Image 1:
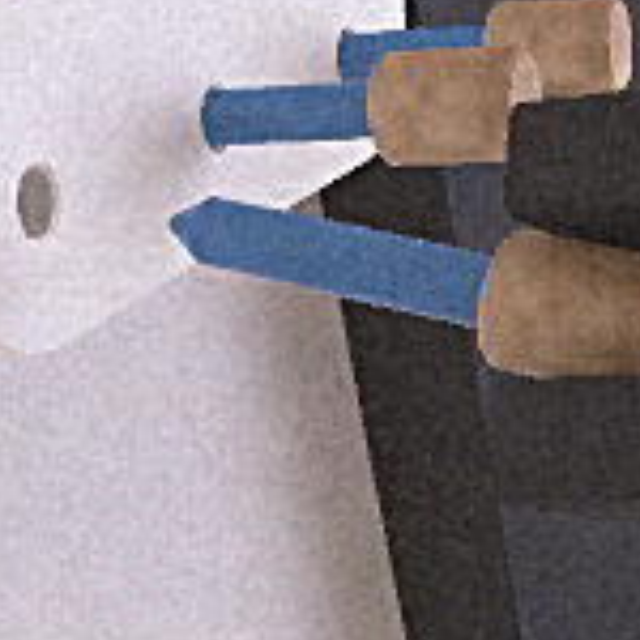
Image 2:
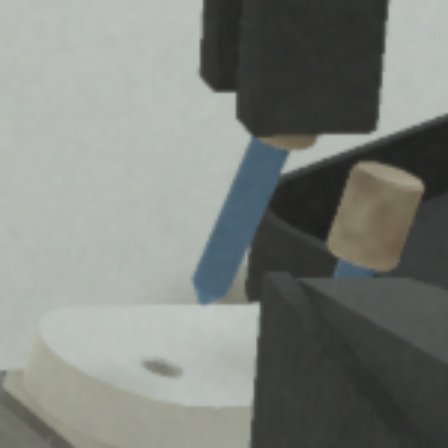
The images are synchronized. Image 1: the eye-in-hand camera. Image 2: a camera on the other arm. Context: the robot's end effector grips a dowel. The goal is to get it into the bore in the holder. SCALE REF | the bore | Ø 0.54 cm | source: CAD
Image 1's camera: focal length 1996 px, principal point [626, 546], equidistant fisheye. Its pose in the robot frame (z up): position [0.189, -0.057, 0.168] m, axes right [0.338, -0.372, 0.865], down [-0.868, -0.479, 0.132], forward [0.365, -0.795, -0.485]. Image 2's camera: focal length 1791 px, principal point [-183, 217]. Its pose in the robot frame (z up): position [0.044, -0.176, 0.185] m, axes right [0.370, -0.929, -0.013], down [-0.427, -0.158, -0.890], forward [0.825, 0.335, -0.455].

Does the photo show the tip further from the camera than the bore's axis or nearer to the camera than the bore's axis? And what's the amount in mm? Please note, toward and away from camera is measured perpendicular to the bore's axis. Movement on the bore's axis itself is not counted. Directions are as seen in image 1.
further, 1.7 mm

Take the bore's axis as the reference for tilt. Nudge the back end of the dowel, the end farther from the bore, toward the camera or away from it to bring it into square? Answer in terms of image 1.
Away from it

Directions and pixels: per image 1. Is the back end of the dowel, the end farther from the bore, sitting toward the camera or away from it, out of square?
Toward the camera

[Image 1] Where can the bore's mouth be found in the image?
[39, 202]

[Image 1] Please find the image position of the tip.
[172, 222]

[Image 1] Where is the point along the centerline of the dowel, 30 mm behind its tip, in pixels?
[550, 306]

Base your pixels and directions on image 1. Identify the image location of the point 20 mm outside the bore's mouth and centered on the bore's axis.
[280, 191]

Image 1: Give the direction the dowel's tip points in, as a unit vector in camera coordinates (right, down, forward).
[-0.93, -0.25, 0.26]

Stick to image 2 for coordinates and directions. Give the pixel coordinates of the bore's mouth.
[161, 367]

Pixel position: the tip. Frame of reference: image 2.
[202, 303]

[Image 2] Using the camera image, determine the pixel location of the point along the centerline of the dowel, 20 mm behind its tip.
[257, 175]

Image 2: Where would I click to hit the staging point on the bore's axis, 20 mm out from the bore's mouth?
[205, 228]

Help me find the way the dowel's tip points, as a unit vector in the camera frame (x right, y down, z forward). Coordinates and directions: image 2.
[-0.23, 0.82, 0.52]

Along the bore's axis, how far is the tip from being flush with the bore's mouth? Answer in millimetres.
10.4 mm

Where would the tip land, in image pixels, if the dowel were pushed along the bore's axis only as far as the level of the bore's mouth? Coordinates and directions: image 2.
[179, 374]

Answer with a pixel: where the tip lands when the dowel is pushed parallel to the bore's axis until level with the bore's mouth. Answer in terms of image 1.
[52, 227]
